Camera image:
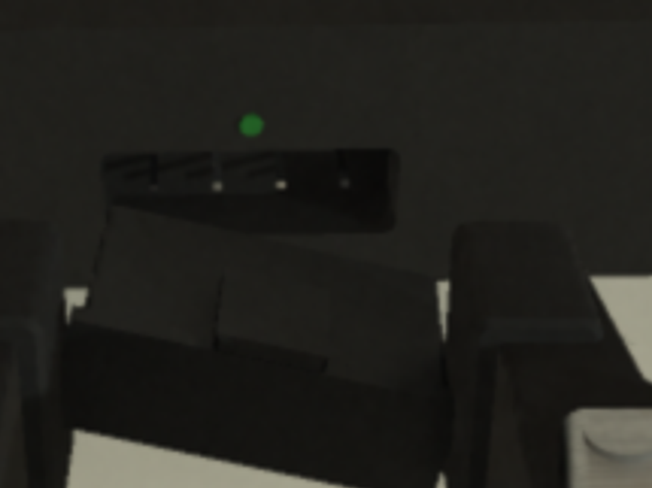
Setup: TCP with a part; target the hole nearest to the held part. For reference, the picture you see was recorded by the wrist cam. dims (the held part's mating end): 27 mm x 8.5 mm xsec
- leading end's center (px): [264, 284]
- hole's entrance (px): [250, 193]
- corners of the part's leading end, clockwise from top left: [110, 202], [440, 276], [411, 363], [90, 293]
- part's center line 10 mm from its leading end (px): [259, 347]
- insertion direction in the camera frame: [-0.06, -0.57, 0.82]
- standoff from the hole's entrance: 23 mm
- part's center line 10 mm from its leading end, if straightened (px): [271, 357]
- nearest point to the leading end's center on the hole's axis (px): [263, 336]
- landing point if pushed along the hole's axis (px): [251, 146]
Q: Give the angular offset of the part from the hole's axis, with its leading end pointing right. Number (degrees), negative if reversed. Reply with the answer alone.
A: 5
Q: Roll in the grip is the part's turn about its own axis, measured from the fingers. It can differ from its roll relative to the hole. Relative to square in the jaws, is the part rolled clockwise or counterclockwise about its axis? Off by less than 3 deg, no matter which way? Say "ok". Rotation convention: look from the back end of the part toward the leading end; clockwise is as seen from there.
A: clockwise
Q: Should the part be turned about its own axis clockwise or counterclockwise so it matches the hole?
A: counterclockwise
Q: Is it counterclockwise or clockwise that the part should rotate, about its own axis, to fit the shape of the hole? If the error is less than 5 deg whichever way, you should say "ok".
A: counterclockwise
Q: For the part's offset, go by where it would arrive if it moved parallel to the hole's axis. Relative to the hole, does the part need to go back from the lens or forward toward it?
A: Back from the lens, 5 mm.
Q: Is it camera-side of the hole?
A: Yes.
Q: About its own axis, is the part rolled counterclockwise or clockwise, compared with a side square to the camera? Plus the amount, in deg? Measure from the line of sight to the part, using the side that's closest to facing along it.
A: 9 deg clockwise
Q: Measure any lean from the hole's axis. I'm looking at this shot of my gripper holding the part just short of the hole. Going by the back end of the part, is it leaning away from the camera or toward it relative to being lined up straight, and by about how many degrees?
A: Toward the camera, 6°
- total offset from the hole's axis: 5 mm
